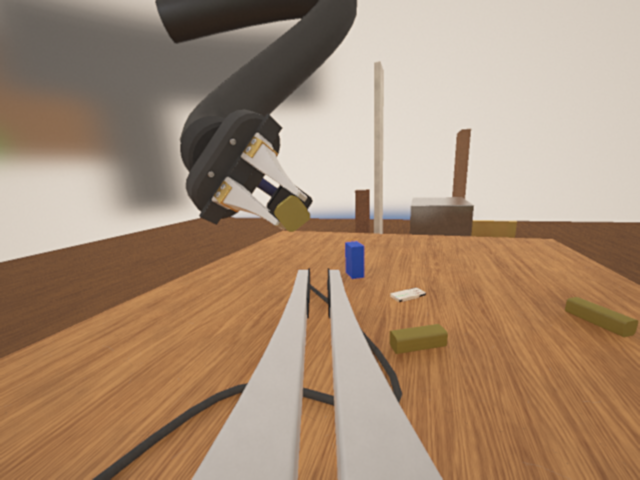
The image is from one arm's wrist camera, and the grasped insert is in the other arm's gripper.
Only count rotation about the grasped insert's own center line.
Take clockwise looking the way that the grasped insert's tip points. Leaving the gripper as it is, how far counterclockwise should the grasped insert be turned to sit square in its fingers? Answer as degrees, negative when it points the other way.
-17

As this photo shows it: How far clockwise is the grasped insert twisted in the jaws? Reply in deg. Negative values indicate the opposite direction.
+17

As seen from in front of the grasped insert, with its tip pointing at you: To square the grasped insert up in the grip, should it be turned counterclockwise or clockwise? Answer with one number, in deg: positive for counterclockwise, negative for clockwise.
+17
